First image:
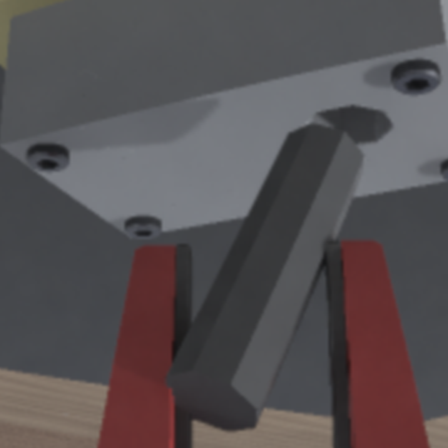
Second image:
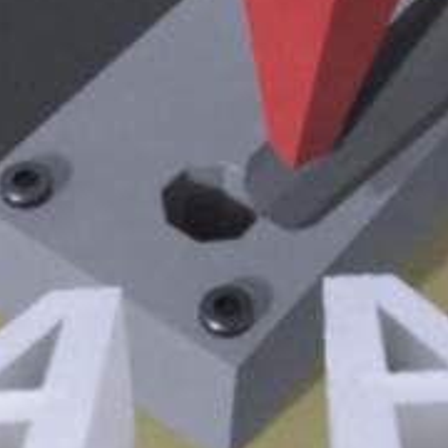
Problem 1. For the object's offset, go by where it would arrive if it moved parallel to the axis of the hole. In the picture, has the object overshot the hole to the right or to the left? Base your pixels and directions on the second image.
It has overshot to the right.

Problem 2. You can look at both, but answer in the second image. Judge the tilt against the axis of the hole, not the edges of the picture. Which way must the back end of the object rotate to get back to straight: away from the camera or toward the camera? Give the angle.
Away from the camera, 2°

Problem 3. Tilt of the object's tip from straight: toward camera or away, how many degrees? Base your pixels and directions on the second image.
Away, 2°

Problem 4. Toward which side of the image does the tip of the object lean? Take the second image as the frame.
Left

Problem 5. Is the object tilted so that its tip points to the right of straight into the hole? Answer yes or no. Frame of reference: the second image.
no

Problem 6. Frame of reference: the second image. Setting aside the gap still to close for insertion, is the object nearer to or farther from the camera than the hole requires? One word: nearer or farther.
nearer

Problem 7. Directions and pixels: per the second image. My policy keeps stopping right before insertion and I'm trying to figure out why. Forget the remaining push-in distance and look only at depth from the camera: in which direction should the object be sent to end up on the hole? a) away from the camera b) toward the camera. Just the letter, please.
a
